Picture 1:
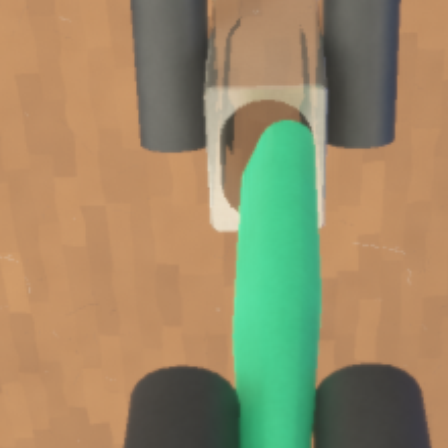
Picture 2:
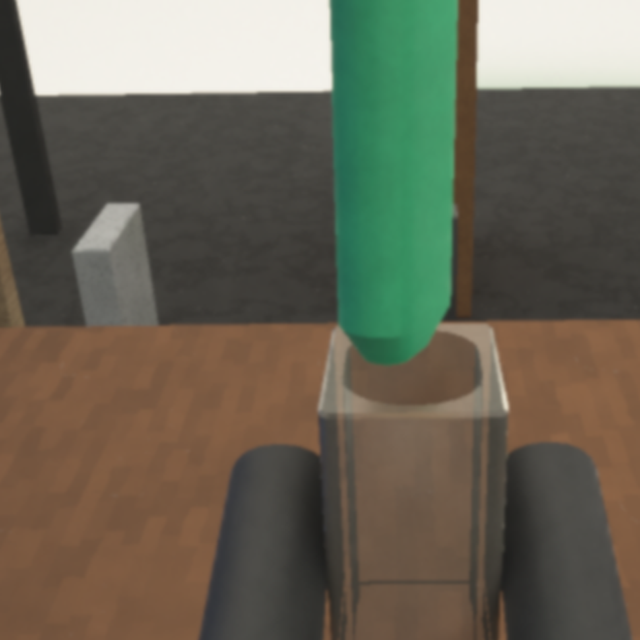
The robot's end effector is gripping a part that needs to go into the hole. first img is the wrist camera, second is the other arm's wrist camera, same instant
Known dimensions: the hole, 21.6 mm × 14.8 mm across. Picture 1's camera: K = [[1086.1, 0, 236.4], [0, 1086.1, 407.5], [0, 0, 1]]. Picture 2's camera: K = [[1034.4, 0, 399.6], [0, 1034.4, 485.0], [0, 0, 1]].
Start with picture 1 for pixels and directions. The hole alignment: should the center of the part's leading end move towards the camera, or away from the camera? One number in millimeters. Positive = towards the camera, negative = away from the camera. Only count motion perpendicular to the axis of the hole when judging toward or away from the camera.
-3.7

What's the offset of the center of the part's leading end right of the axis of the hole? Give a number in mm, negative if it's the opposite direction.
1.7

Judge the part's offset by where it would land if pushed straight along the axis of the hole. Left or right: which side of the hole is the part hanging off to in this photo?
right

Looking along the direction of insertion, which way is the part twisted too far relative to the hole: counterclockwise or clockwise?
clockwise

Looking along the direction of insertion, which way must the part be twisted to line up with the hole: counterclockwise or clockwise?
counterclockwise

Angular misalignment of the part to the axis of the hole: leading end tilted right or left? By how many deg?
Right, 1°
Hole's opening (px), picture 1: (266, 163)
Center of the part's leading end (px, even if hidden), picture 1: (277, 151)
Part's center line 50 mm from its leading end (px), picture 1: (276, 355)
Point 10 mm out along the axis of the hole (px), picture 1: (267, 195)
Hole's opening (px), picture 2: (412, 363)
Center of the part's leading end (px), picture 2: (395, 349)
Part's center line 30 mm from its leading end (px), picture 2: (395, 34)
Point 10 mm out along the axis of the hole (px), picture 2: (412, 274)
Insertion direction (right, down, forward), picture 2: [0.01, 0.88, 0.48]
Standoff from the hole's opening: 3.2 mm
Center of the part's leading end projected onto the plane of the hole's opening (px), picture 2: (396, 377)
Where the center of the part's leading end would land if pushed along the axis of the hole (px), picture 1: (277, 141)
